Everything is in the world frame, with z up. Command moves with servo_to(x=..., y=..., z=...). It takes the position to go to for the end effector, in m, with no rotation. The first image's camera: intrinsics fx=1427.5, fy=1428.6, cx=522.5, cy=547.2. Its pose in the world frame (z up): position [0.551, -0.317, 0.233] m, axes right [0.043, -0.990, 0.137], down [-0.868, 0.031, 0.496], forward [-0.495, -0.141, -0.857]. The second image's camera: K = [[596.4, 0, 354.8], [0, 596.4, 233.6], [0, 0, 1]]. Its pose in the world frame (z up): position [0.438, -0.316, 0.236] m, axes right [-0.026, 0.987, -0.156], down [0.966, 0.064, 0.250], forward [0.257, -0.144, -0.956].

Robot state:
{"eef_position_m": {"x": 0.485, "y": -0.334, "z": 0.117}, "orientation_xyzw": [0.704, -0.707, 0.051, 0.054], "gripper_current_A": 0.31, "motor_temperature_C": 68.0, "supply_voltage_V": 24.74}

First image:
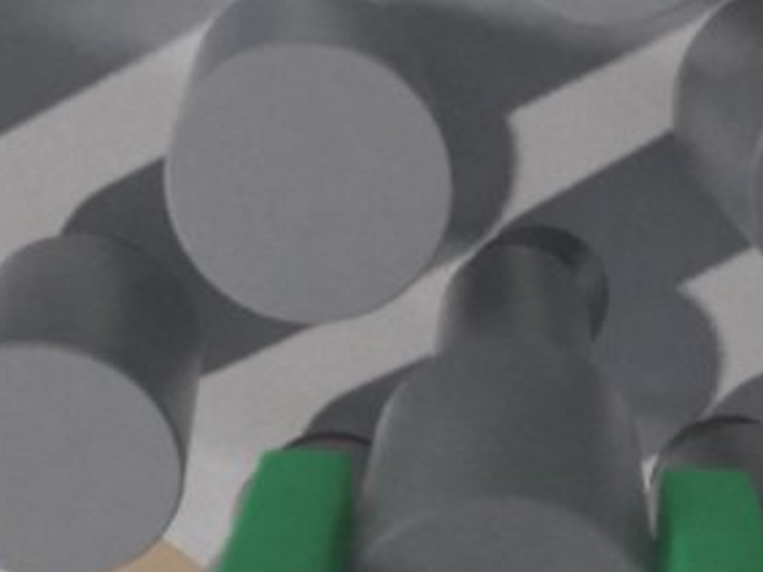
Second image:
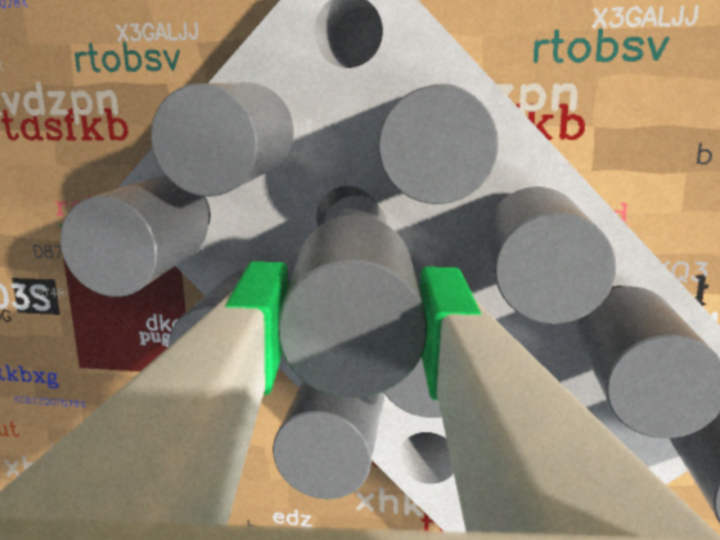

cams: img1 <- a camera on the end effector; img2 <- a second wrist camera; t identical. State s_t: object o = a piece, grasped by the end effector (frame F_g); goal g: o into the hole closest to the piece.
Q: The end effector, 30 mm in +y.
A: servo_to(x=0.485, y=-0.304, z=0.117)

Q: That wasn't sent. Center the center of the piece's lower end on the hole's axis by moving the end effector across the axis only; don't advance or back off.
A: servo_to(x=0.484, y=-0.338, z=0.117)
